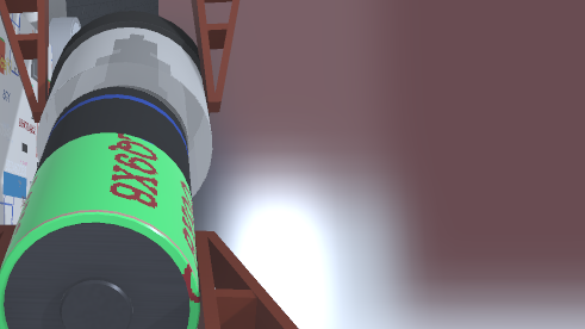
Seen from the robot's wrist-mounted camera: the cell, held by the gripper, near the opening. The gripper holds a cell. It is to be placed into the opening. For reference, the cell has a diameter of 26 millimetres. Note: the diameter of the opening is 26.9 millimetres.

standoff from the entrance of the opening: 17.5 mm
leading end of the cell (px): (117, 152)
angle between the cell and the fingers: 0°
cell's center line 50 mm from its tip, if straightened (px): (96, 308)
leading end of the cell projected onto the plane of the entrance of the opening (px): (122, 119)
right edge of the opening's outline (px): (188, 154)
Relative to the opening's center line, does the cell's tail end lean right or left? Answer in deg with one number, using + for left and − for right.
0
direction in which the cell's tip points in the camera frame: [0.02, -0.25, 0.97]
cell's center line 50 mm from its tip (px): (96, 308)
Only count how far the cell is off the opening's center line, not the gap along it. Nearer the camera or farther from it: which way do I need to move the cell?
Farther from it.
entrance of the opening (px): (124, 146)
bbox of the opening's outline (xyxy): [60, 85, 188, 205]
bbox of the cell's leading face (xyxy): [48, 86, 187, 216]
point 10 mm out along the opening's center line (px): (121, 166)
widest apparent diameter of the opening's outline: 129 px
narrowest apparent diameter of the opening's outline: 120 px
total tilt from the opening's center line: 0°
